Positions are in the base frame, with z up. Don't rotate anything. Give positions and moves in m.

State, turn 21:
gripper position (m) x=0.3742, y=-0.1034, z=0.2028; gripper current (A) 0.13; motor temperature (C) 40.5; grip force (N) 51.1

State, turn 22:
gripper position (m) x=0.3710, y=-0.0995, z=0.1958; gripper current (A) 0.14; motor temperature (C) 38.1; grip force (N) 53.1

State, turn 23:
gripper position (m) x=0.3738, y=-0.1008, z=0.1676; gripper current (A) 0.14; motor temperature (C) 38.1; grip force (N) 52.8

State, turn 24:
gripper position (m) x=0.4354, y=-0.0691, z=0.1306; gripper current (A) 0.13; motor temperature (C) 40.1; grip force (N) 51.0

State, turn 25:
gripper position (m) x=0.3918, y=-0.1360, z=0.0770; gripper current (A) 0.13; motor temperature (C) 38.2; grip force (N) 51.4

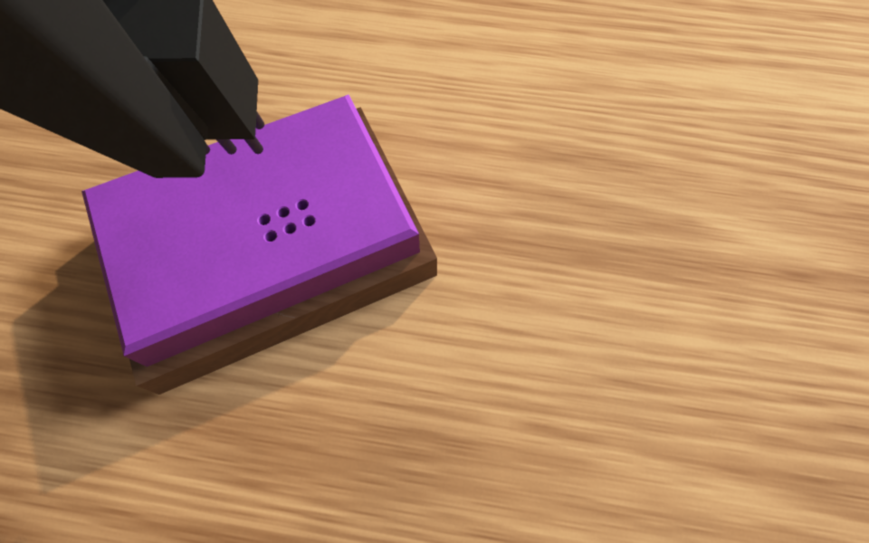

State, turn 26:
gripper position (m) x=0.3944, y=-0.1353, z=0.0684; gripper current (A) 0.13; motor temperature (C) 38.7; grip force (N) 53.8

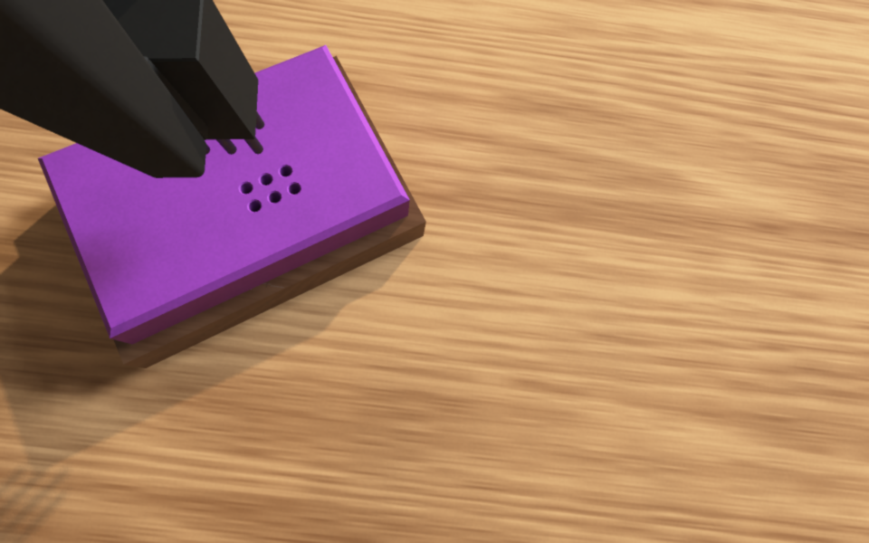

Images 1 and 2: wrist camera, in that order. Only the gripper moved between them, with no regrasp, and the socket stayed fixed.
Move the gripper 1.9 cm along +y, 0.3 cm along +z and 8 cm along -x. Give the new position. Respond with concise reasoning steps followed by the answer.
Now at x=0.3944, y=-0.1353, z=0.0684
Move by x=-0.0800, y=0.0190, z=0.0030
x: 0.3944 - 0.0800 = 0.3144
y: -0.1353 + 0.0190 = -0.1163
z: 0.0684 + 0.0030 = 0.0714
Answer: x=0.3144, y=-0.1163, z=0.0714
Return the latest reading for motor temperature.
38.7 C
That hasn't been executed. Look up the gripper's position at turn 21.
x=0.3742, y=-0.1034, z=0.2028
